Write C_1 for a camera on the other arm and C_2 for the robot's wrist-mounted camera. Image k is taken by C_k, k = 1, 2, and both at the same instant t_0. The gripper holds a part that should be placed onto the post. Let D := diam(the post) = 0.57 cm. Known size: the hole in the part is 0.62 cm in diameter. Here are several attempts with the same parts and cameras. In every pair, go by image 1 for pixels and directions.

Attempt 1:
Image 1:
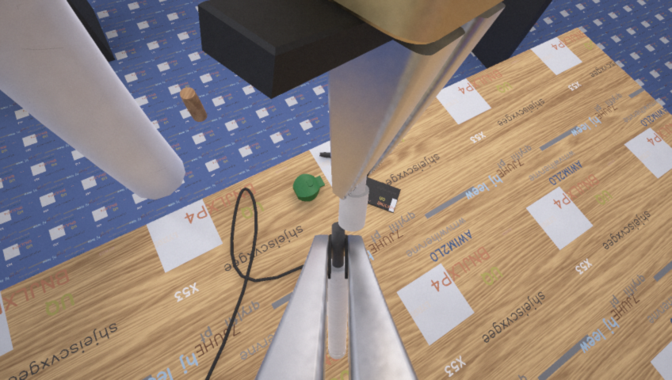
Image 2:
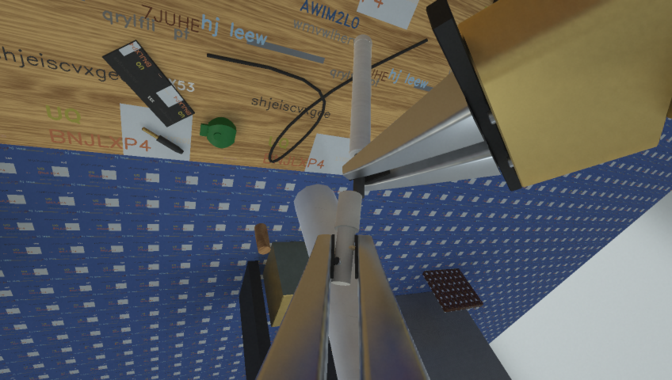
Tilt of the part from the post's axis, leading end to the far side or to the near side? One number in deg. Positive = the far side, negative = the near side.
-3
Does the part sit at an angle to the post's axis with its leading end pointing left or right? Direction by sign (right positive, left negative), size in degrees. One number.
-2

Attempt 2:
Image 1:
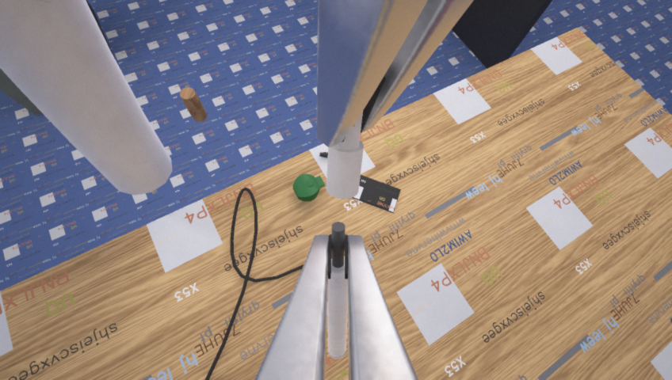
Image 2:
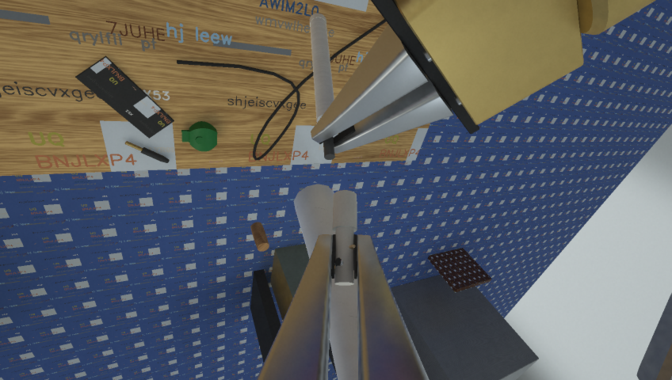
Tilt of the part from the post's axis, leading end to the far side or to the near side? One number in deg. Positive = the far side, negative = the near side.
-5
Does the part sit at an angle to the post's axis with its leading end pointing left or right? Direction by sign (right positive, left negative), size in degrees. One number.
-3

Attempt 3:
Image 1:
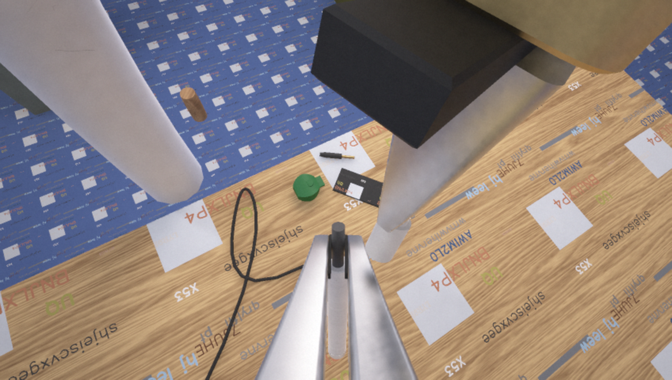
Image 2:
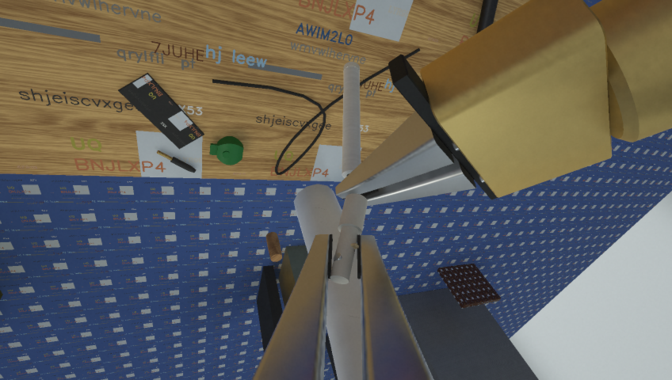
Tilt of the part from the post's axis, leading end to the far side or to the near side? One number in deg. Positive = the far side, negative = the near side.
-3
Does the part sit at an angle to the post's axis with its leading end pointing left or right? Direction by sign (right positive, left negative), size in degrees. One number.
-15
